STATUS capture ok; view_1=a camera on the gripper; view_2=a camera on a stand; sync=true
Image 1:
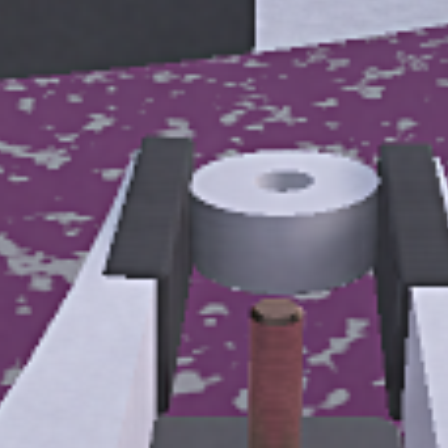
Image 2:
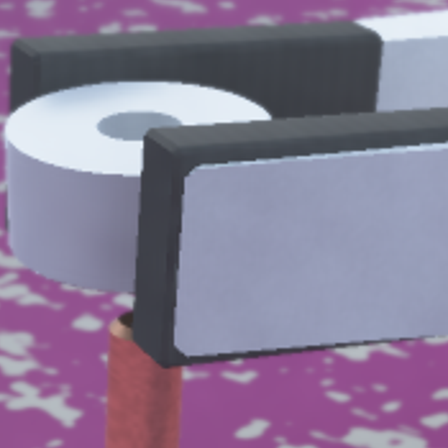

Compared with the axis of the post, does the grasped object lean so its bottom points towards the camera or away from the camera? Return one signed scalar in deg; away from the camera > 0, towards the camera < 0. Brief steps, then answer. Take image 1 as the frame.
Bottom at [285, 257]
10 mm back along its center line: [283, 185]
If it were straight, that would be at [286, 187]
The difference has a component of 1.9 px away from the camera
At about 3.25 px/mm, that's 1.9 / 3.25 = 0.6 mm
Its upper end leans asin(0.6 / 10) = 3° that way, so its bottom points towards the camera
So: -3
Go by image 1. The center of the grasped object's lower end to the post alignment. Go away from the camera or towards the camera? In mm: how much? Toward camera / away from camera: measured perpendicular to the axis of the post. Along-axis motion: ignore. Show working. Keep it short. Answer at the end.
Image 1: bottom at [285, 257], post at [276, 307]
Image 2: bottom at [140, 241], post at [147, 320]
Let g be the gap along the axis, d the offset away from image 1's camera, and s the offset to the right in image 1
s ≈ 1.0 mm
In image 1 it looks 6.5 mm out along the axis: 0.87 g + 0.49 d = 6.5
In image 2 it looks -1.0 mm across the axis (right is positive): -0.9 d - 0.43 s = -1.0
Solving: g = 7.1 mm, d = 0.6 mm
So: Towards, 0.6 mm
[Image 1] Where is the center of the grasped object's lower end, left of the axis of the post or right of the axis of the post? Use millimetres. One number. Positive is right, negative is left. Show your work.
Bottom at [285, 257], post at [276, 307]
Gap along the axis ≈ 7.1 mm
Pushed straight on, it lands at [284, 305]
Its miss has a component of 7.9 px right
Scale that way ≈ 7.97 px/mm
Offset = 7.9 / 7.97 = 1.0 mm
So: 1.0
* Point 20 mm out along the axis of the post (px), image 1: [278, 168]
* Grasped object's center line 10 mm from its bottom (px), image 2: [139, 133]
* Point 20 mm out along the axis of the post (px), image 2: [157, 101]
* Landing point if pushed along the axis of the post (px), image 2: [136, 316]
